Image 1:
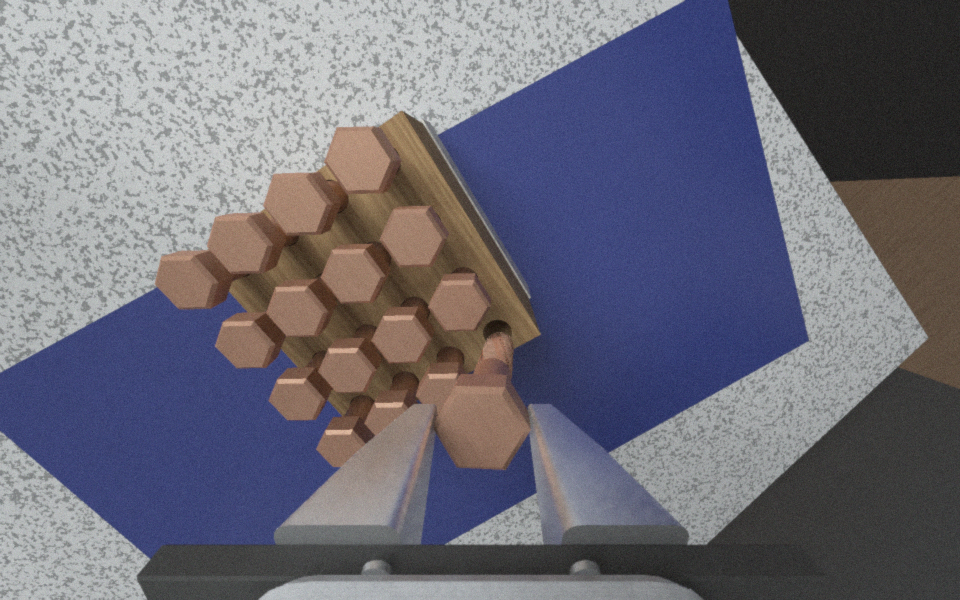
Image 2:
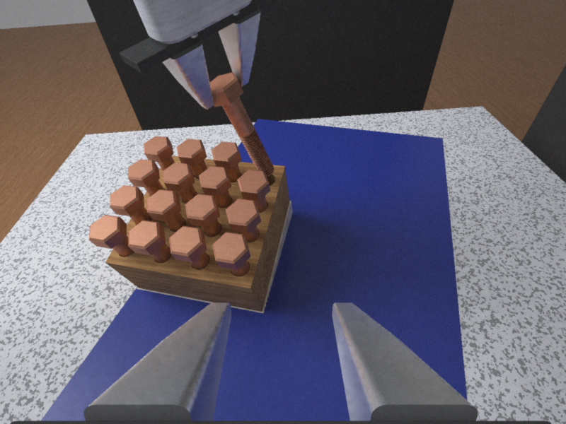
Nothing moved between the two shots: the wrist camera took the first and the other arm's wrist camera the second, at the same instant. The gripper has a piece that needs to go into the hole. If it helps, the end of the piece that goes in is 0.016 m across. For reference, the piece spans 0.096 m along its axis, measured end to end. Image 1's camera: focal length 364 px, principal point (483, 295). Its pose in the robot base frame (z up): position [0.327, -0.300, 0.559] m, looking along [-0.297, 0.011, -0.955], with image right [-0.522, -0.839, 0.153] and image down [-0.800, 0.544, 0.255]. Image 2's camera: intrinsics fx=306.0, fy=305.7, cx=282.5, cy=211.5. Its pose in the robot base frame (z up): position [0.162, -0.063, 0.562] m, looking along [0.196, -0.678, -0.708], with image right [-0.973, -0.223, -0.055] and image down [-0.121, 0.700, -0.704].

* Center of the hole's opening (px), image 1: (497, 333)
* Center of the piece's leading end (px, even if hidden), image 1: (499, 345)
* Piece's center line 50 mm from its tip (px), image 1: (492, 376)
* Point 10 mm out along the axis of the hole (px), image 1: (498, 341)
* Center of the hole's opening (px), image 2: (267, 179)
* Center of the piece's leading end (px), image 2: (267, 171)
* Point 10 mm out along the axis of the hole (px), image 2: (266, 173)
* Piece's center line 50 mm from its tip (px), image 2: (245, 131)
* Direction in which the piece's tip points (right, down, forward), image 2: [0.33, 0.61, 0.72]
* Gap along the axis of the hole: 12.8 mm
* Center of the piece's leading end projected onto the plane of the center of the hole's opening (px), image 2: (268, 180)
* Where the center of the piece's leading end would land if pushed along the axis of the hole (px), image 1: (498, 335)

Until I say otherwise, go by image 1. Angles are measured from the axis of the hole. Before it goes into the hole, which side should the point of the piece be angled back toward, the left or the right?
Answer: It should be angled back toward the left.

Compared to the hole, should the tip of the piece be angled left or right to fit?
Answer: Left.

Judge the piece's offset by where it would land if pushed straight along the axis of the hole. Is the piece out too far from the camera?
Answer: Yes

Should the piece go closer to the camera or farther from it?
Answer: Closer

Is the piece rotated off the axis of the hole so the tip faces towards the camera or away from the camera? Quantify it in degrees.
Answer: Away, 14°

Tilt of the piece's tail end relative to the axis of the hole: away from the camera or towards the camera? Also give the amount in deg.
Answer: Towards, 14°

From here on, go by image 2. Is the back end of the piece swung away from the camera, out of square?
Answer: Yes

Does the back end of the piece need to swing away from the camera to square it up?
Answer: No
